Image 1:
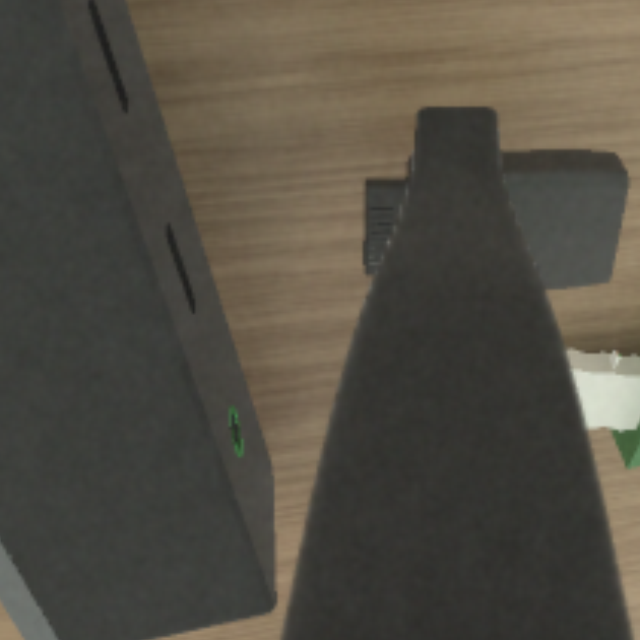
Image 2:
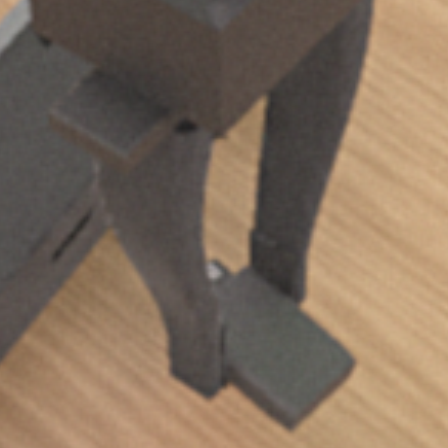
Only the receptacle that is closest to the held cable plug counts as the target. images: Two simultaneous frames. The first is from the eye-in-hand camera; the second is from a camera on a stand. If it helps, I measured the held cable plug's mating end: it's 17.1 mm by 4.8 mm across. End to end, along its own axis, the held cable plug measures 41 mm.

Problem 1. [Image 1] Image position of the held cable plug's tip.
(365, 228)
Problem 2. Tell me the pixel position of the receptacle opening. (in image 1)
(181, 269)
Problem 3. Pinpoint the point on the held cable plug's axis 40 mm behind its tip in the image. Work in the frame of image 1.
(603, 218)
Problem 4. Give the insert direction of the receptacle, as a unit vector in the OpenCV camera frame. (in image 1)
[-0.98, 0.19, -0.09]
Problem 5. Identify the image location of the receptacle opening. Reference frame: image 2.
(72, 235)
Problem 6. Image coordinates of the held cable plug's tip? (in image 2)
(190, 281)
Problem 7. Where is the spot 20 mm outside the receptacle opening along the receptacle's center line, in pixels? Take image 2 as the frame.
(141, 278)
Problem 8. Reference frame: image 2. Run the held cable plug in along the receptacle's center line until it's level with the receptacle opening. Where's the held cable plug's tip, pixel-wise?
(82, 214)
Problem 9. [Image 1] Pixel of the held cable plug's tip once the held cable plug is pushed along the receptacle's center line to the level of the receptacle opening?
(172, 264)
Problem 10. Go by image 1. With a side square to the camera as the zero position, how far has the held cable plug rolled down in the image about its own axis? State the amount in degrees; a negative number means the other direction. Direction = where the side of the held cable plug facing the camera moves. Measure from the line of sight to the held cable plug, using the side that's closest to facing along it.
34
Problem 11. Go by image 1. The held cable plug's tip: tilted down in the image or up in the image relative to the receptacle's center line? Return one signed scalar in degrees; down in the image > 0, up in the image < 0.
-8
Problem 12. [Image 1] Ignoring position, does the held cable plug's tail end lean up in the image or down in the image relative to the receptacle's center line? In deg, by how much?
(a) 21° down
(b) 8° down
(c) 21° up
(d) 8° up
b
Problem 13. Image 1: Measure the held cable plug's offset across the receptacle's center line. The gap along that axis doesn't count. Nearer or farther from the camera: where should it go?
farther
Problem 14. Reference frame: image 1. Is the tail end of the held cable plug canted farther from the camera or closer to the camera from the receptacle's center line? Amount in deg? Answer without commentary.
farther, 6°
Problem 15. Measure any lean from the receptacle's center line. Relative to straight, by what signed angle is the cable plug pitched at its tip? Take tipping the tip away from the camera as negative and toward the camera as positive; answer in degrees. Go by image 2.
-5°
